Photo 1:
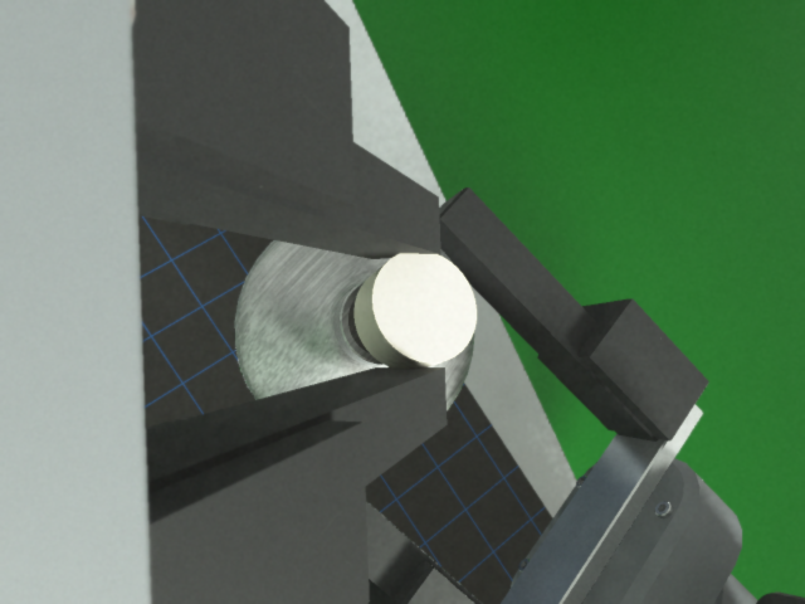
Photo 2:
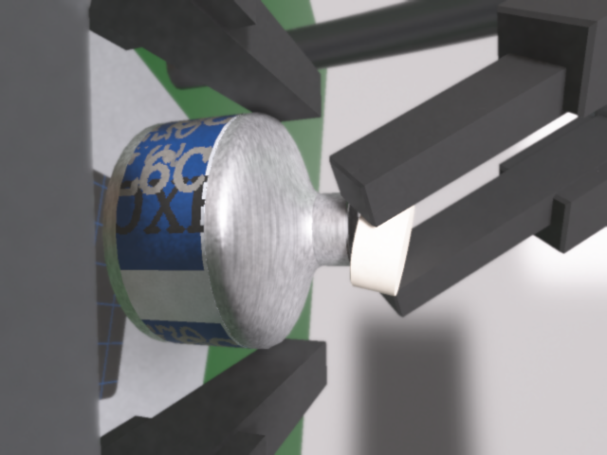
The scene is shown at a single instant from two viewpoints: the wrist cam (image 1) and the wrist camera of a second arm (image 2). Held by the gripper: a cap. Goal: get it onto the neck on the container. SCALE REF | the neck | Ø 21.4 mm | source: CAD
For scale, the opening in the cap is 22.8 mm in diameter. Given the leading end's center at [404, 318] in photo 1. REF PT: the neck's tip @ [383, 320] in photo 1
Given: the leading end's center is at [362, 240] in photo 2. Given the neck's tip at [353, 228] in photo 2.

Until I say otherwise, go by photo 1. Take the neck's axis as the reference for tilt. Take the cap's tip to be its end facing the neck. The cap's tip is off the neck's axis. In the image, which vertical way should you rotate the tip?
Up

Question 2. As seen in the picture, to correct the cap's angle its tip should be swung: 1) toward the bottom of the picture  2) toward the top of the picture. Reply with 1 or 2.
2

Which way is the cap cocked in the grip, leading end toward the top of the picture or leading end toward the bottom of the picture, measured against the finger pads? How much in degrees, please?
Down, 14°

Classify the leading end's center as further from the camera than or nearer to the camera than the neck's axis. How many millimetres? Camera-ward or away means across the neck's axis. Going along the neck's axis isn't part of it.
Further, 4.3 mm

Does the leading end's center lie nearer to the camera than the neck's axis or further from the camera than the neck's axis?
Further

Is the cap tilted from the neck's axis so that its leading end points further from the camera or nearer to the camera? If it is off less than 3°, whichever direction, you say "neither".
Nearer
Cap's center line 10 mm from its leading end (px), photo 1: [423, 307]
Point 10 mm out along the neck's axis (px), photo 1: [394, 316]
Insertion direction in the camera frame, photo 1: [-0.28, 0.11, 0.95]
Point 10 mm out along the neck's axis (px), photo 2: [389, 228]
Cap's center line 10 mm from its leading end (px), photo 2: [398, 247]
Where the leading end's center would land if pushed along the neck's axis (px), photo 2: [352, 240]
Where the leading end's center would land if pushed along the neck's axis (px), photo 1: [401, 319]

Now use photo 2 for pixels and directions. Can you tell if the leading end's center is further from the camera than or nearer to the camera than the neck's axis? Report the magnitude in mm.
Nearer, 3.0 mm
